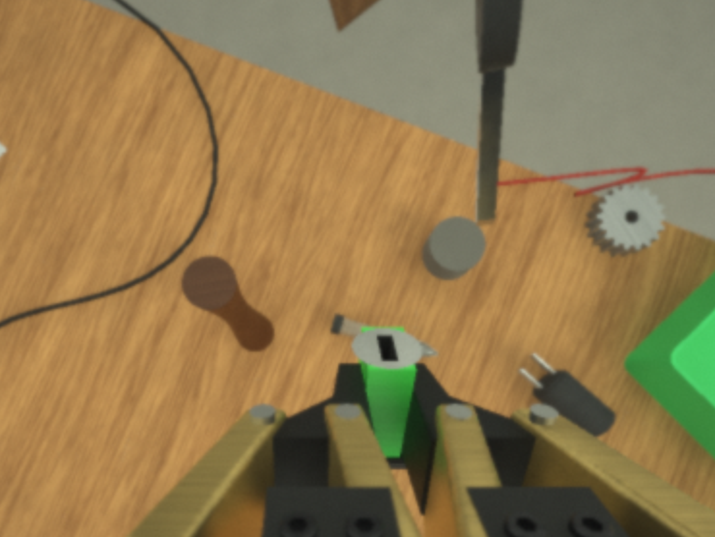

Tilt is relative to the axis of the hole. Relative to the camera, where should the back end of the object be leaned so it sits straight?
Away from the camera
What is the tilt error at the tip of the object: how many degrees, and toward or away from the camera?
14° away from the camera
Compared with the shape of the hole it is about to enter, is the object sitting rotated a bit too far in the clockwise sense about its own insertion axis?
Yes
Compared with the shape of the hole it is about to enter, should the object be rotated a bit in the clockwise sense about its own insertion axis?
No
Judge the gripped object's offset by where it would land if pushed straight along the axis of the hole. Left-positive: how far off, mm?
-13.4 mm
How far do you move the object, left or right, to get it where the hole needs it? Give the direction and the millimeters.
13.4 mm left
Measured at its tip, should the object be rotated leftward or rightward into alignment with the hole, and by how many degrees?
Leftward, 11°
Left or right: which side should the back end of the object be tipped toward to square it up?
Right
